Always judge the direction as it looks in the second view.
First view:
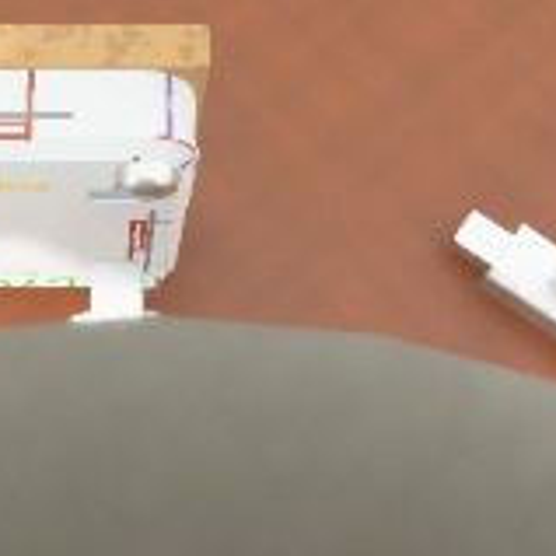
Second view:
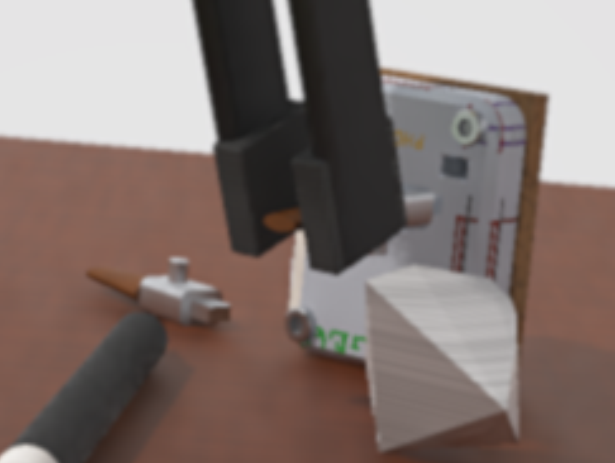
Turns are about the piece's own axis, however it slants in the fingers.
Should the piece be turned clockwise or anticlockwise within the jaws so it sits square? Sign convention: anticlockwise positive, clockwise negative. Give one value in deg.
0
